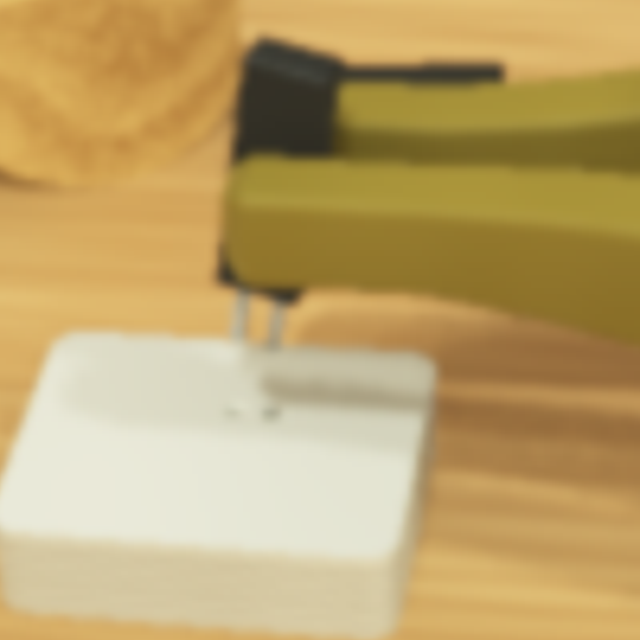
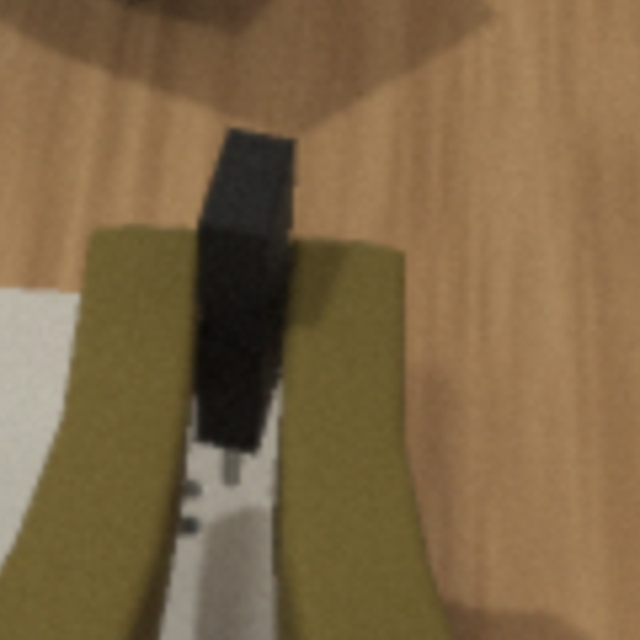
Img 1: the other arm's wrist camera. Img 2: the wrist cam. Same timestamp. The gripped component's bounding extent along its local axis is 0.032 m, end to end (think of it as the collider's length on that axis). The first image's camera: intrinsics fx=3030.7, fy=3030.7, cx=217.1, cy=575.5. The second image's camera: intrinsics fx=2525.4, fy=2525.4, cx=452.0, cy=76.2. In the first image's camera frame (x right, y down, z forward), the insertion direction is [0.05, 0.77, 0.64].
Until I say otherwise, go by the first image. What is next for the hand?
Swing the gripped component's rear end 8 degrees left and 3 degrees away from the camera, pivoting on its lower end. Turn it 10 degrees counterclockwise, as seen from its rear end. Move the gripped component 1 mm left and 3 mm toward the camera. Then slide it straight in.
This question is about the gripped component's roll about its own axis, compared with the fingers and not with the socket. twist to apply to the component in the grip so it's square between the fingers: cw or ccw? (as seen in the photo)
ccw
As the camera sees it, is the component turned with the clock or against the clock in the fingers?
with
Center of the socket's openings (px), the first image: (253, 410)
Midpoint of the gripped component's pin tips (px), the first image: (255, 343)
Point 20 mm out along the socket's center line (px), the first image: (242, 231)
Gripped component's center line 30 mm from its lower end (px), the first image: (291, 72)
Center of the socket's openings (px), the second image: (189, 506)
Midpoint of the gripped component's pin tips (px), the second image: (236, 458)
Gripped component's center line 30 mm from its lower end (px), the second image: (247, 195)
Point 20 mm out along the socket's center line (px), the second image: (202, 311)
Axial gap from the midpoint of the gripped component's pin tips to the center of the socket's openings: 5 mm
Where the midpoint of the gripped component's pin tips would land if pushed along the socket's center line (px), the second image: (232, 508)
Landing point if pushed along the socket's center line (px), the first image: (258, 390)
